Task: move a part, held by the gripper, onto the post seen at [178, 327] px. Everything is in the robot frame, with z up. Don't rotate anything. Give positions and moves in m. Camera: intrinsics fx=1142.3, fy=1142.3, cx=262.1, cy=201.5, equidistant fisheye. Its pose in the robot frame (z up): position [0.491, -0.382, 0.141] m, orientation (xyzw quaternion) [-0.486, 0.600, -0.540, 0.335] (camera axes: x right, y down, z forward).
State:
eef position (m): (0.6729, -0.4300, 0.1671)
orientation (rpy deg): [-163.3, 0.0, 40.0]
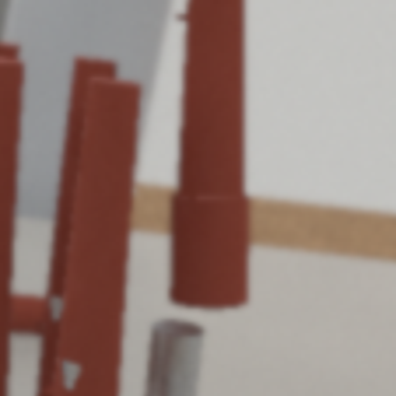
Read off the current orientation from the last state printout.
[-163.3, 0.0, 40.0]
